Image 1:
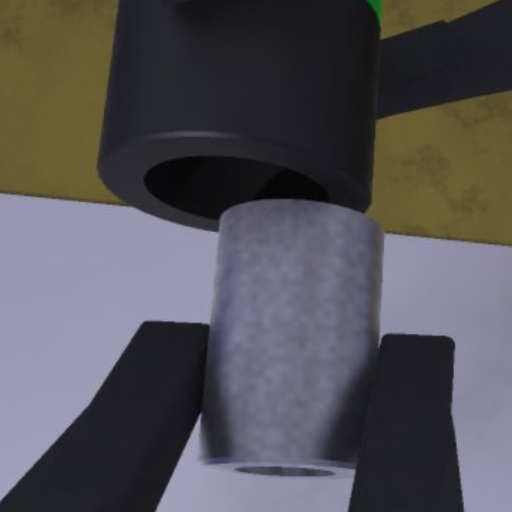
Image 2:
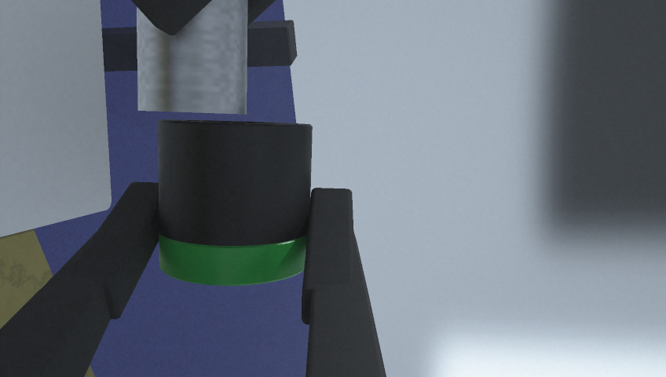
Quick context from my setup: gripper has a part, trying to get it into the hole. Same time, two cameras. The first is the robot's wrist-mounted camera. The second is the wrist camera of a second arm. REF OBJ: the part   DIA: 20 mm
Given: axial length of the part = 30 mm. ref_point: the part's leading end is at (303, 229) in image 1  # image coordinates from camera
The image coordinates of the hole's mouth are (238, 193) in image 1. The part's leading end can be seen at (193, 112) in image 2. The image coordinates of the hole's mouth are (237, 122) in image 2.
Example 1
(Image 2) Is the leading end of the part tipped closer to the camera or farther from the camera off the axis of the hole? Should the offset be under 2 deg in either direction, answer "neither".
neither

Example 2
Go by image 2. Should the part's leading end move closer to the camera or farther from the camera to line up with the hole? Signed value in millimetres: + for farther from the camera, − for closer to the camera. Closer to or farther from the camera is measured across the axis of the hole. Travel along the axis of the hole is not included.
4.9
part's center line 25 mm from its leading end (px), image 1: (288, 432)
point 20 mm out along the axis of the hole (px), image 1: (223, 361)
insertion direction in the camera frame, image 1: [0.02, -0.97, 0.25]
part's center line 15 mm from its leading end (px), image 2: (193, 32)
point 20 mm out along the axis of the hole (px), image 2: (238, 21)
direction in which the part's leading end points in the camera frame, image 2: [-0.03, 0.99, 0.13]
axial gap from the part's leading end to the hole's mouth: 1.6 mm
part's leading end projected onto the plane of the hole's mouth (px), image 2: (193, 121)
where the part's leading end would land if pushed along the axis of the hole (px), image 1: (304, 217)

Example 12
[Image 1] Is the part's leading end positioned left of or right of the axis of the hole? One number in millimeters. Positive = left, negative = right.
-7.9
